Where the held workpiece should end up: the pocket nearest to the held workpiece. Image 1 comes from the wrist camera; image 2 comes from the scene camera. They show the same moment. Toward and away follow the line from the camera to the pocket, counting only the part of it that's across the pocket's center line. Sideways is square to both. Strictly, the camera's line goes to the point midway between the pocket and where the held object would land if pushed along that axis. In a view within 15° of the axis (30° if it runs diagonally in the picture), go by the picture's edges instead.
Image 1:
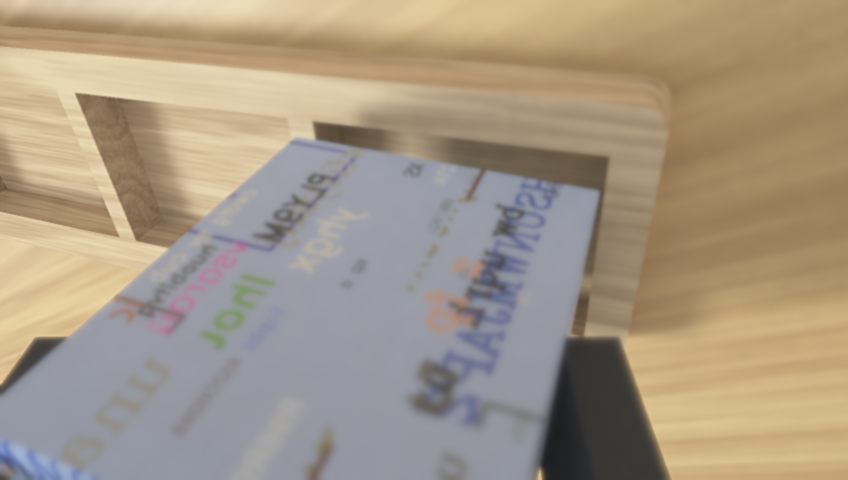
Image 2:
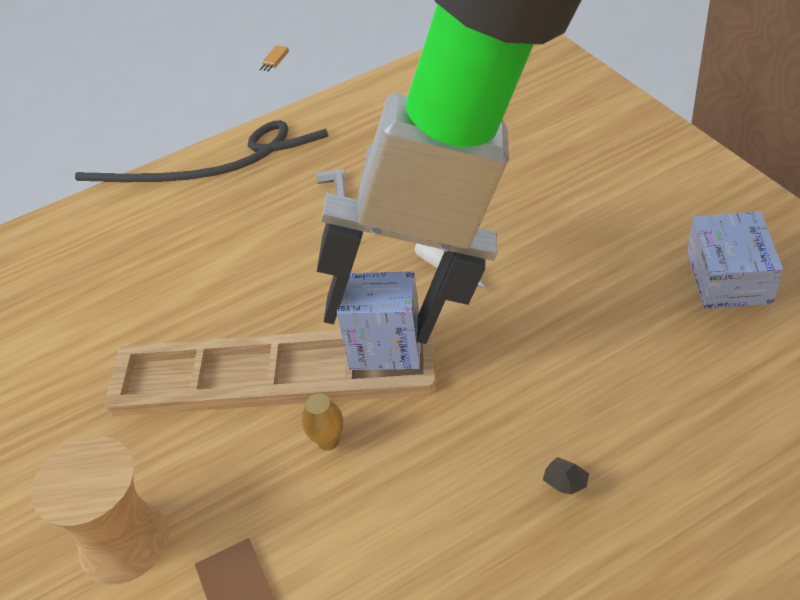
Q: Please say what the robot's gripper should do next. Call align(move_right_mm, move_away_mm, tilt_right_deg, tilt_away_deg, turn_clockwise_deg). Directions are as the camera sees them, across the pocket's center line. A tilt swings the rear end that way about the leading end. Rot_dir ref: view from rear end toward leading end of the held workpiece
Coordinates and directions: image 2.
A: align(0.4, -0.1, -1, 0, -3)

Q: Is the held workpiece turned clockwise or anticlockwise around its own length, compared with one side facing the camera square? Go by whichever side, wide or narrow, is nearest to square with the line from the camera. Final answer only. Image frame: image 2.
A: Clockwise
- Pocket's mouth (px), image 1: (451, 232)
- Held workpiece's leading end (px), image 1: (436, 252)
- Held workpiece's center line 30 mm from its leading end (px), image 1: (337, 429)
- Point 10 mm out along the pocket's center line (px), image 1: (427, 274)
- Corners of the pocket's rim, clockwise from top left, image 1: (312, 120), (609, 156), (584, 337), (341, 285)
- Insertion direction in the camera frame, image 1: [0.35, -0.57, 0.74]
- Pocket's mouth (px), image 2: (387, 355)
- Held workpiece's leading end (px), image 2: (385, 349)
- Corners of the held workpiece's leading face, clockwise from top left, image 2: (353, 330), (421, 329), (419, 369), (349, 370)
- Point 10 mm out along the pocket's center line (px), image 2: (385, 344)
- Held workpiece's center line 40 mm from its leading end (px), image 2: (377, 301)
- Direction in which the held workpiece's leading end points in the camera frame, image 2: [0.09, 0.67, 0.73]
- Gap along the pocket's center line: 5 mm
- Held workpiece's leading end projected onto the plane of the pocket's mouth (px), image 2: (386, 355)
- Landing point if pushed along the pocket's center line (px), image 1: (448, 231)
